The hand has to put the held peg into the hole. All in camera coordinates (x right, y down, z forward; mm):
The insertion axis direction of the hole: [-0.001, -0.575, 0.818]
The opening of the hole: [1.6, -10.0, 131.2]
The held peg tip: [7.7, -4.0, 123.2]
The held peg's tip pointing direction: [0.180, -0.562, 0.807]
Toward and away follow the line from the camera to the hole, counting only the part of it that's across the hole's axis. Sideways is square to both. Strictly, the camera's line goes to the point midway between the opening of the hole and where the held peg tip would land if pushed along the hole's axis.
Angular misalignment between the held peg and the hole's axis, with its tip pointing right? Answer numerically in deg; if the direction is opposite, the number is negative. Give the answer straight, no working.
10

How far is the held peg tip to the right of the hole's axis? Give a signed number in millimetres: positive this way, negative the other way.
6.1

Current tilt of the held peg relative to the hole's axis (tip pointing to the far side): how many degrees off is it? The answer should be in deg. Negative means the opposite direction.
1

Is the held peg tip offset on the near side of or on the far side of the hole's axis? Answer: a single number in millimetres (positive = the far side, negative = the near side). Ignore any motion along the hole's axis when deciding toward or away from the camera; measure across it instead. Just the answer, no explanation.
0.7
